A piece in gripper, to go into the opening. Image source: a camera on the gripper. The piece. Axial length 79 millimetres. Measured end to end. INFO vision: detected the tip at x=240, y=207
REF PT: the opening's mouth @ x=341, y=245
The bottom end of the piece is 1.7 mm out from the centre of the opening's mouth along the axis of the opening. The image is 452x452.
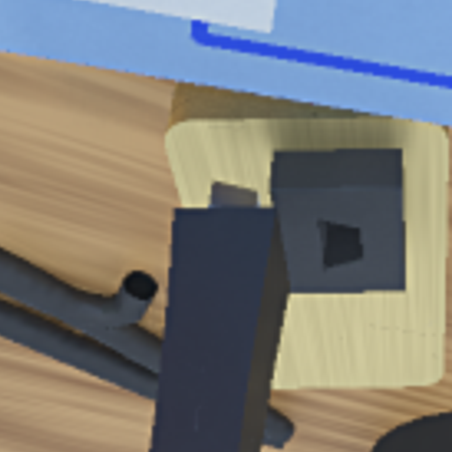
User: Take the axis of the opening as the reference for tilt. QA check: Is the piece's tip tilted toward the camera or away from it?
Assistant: The tip is tilted 2° away from the camera.

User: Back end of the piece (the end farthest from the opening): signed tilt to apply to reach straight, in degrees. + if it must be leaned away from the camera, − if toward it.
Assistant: 2°

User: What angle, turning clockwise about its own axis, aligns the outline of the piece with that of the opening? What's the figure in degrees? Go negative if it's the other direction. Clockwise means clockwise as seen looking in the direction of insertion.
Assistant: 0

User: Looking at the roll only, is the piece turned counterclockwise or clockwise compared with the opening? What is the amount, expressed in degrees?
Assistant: 0°

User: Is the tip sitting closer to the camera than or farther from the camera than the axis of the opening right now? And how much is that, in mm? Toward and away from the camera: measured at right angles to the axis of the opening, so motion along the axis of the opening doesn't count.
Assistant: closer, 8 mm

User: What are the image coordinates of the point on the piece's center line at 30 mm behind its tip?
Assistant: x=211, y=419

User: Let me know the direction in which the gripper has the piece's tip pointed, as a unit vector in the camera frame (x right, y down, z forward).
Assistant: [-0.02, -0.78, 0.63]

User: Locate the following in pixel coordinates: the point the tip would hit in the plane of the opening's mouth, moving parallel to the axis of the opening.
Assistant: x=242, y=196
